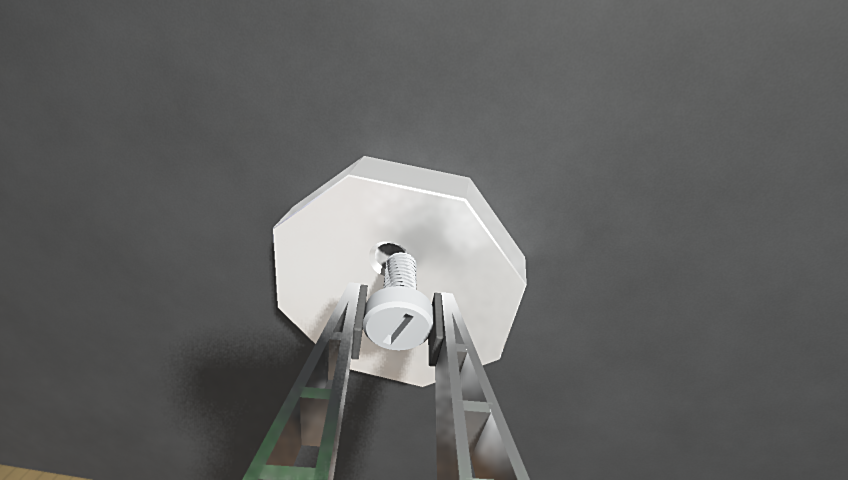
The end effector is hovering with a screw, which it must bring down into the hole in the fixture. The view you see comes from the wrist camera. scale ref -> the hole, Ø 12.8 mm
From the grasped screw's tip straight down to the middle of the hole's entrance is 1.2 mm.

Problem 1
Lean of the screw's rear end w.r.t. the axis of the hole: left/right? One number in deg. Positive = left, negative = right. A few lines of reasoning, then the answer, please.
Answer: Tip at [401, 263]
30 mm back along its center line: [398, 322]
If it were straight, that would be at [381, 315]
The difference has a component of 18.3 px right
At about 3.08 px/mm, that's 18.3 / 3.08 = 5.9 mm
Its rear end leans asin(5.9 / 30) = 11° that way, so its tip points left
Answer: -11
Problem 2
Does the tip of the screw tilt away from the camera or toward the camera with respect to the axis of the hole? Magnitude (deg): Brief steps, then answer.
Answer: Tip at [401, 263]
30 mm back along its center line: [398, 322]
If it were straight, that would be at [381, 315]
The difference has a component of 1.2 px away from the camera
At about 2.25 px/mm, that's 1.2 / 2.25 = 0.5 mm
Its rear end leans asin(0.5 / 30) = 1° that way, so its tip points toward the camera
Answer: Toward, 1°
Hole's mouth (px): [389, 259]
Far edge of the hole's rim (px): [385, 272]
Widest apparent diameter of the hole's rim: 33 px
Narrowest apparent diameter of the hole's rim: 26 px
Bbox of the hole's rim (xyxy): [373, 245, 405, 273]
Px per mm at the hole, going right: 2.6
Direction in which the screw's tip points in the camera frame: [-0.01, -0.61, 0.80]
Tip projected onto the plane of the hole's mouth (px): [401, 262]
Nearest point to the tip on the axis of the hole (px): [389, 261]
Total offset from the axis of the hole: 4.8 mm
